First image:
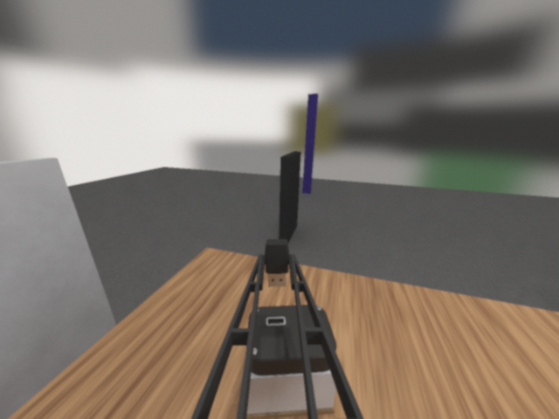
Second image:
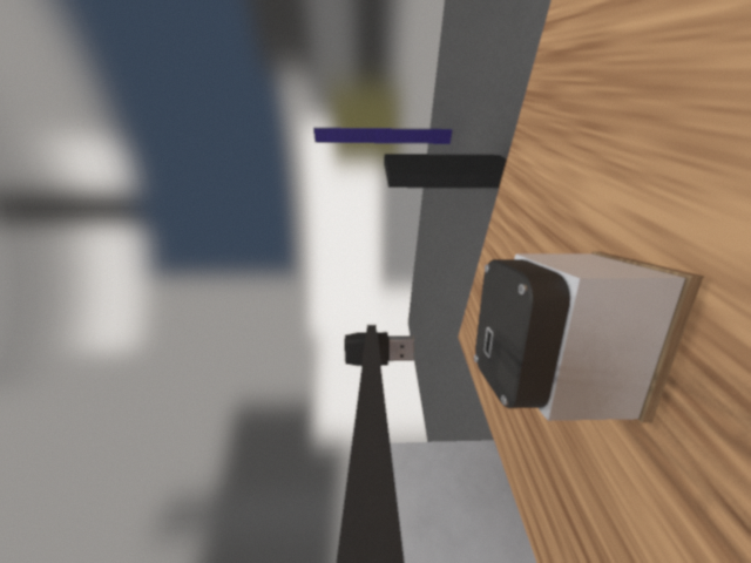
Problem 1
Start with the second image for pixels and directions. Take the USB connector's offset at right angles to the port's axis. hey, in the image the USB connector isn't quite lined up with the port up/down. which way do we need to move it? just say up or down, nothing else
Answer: up
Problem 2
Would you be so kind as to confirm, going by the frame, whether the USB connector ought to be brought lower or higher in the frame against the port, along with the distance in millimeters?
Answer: Higher, 2.4 mm
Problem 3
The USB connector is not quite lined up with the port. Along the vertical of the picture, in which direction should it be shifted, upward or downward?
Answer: Upward
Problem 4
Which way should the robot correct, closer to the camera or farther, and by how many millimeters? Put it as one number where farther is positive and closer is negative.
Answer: +4.1 mm
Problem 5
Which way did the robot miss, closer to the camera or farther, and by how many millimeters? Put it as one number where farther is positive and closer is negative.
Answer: -4.1 mm
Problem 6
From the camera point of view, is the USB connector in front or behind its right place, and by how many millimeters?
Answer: In front, 4.1 mm
